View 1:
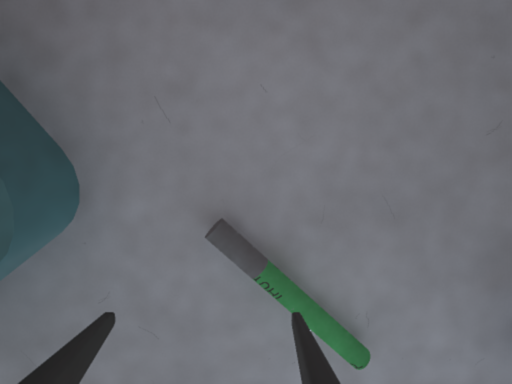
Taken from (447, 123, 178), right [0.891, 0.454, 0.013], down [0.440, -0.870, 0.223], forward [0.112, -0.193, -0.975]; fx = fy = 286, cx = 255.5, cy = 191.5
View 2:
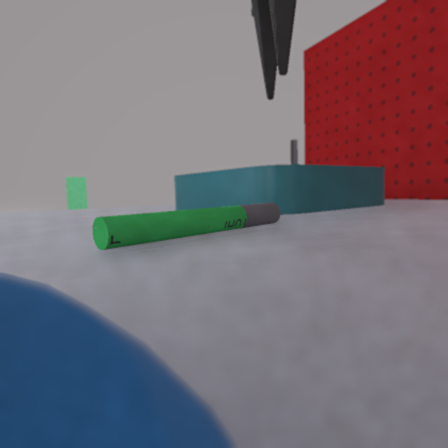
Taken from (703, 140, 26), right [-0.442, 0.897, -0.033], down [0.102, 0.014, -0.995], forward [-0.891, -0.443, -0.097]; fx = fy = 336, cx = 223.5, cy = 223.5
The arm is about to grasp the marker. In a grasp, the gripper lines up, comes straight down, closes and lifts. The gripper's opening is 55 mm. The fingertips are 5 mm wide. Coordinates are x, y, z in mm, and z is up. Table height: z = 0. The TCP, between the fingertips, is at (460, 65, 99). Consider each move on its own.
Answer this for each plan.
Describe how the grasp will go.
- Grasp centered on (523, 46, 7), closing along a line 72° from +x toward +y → It's held firmly, and lifts cleanly.
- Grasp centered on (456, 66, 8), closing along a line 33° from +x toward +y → A finger catches its edge, and pushes it aside.
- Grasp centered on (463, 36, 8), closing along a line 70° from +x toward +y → It's held firmly, and lifts cleanly.
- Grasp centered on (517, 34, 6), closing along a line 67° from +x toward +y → It's held firmly, and lifts cleanly.
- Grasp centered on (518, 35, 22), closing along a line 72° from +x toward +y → The fingers miss it, and close on air.
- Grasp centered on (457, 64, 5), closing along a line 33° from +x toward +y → It slips out as the fingers close.
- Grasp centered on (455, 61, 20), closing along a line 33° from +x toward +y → The fingers miss it, and close on air.
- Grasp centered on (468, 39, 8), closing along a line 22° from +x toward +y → A finger hits the marker on the way in.
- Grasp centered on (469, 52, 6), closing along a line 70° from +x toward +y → It's held firmly, and lifts cleanly.
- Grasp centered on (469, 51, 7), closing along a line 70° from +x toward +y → It's held firmly, and lifts cleanly.
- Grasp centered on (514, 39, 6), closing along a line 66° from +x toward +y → It's held firmly, and lifts cleanly.
